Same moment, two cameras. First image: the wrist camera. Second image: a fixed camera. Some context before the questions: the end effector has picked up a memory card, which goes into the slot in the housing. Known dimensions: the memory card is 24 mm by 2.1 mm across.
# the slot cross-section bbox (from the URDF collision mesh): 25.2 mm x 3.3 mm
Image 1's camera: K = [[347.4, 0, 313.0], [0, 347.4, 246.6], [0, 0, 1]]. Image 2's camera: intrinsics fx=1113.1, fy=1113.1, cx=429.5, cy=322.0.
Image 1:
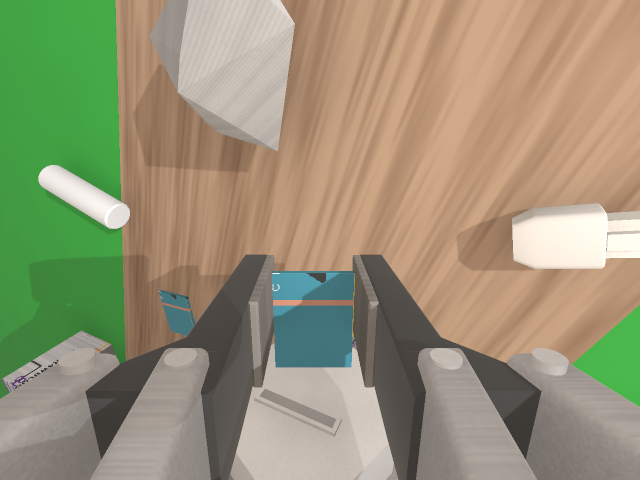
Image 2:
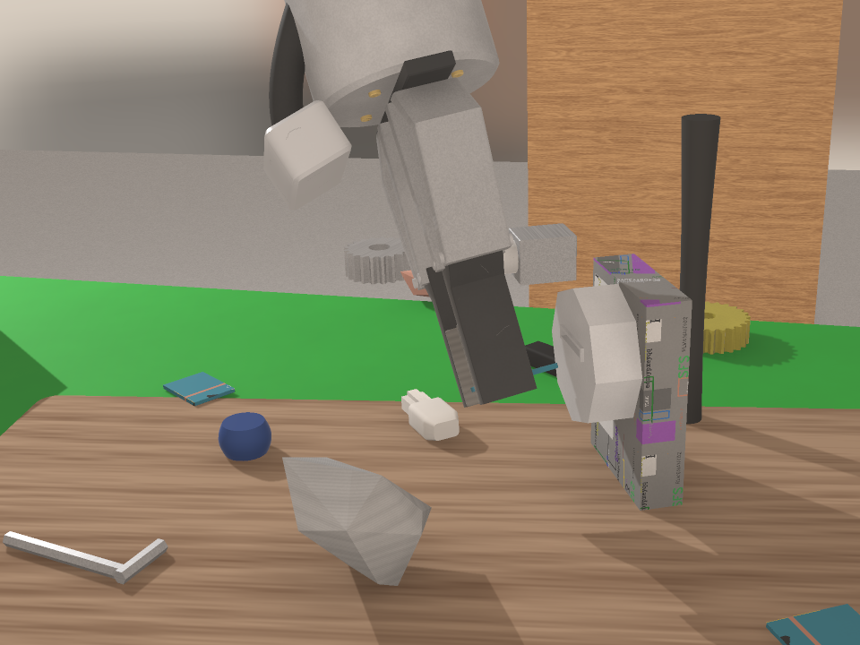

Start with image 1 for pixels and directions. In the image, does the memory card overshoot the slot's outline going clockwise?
No.
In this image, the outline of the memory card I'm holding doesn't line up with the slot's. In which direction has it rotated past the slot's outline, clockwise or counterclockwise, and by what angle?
Counterclockwise, 26°.
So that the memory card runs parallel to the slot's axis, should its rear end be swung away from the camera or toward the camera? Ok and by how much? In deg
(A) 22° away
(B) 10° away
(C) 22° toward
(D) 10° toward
D
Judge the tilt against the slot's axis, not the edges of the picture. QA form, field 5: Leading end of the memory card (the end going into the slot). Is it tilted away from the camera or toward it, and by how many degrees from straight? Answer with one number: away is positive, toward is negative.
-10°
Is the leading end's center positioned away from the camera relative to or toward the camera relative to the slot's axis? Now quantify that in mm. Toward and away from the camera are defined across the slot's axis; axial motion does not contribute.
8.6 mm away
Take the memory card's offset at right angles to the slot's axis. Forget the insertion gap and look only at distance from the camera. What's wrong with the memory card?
Too far from the camera.
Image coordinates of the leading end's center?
(313, 366)
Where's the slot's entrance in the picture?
(296, 407)
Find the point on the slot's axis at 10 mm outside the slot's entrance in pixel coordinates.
(296, 383)
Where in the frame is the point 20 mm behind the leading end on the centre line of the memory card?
(313, 309)
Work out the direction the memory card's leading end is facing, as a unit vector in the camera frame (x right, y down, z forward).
[0.00, 0.96, 0.29]
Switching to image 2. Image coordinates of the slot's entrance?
(570, 342)
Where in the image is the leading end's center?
(550, 367)
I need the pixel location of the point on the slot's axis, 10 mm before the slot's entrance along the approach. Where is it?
(546, 345)
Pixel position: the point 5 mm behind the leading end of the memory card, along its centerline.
(538, 370)
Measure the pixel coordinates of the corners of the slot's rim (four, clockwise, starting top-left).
(560, 328), (579, 350), (579, 358), (560, 335)
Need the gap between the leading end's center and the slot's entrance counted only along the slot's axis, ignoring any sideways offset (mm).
8.2
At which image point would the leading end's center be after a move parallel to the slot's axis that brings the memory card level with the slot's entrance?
(569, 364)
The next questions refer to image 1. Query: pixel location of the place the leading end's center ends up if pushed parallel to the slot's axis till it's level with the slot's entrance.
(313, 384)
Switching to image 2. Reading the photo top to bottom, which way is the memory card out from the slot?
Toward the bottom
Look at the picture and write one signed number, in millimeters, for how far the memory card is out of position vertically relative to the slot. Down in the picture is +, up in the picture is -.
+8.9 mm
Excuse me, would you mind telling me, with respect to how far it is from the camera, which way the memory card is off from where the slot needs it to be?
Too far from the camera
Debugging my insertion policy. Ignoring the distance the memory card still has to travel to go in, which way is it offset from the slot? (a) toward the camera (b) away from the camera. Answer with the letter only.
b
